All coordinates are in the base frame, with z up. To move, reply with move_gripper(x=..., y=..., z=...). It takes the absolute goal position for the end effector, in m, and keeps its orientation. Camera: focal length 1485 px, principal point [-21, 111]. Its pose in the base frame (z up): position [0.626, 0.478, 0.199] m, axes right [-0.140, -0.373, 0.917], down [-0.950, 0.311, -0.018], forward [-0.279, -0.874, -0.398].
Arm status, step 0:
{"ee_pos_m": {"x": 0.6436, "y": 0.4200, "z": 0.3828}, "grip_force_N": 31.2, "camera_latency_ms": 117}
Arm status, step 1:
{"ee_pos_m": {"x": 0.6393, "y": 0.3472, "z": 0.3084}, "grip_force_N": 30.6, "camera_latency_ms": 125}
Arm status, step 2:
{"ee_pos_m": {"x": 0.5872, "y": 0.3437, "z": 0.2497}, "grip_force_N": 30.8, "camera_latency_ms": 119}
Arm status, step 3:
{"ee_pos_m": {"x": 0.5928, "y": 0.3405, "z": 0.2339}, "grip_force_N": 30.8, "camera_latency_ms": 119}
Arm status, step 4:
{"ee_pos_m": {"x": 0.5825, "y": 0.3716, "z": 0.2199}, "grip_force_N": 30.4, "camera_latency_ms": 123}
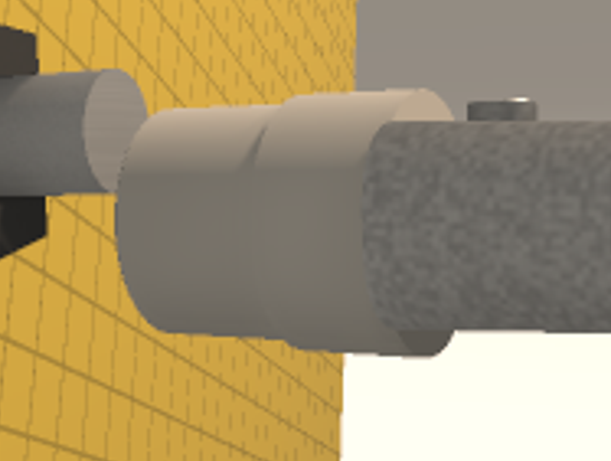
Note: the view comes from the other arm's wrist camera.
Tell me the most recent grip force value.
30.4 N
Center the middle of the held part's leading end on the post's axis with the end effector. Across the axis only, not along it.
move_gripper(x=0.5893, y=0.3660, z=0.2204)
